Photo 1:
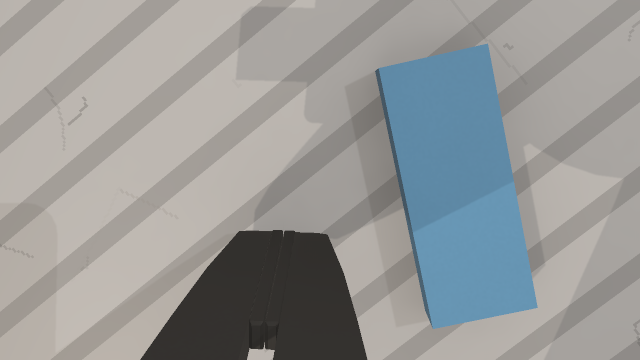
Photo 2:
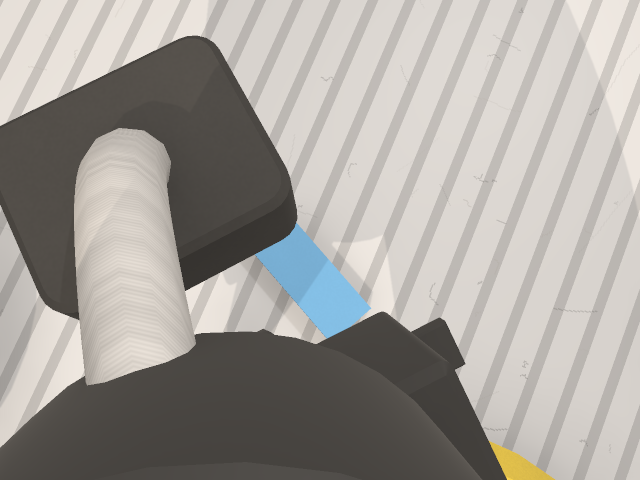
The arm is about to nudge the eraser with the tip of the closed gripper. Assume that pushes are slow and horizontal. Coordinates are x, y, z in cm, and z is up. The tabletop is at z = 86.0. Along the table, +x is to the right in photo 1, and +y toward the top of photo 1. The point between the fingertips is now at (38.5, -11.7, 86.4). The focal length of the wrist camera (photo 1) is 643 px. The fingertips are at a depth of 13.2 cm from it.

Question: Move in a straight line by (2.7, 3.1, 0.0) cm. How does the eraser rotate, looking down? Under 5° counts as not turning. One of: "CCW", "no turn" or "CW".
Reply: CW

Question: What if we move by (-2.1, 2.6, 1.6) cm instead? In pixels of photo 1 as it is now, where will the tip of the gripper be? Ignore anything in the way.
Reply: (156, 112)
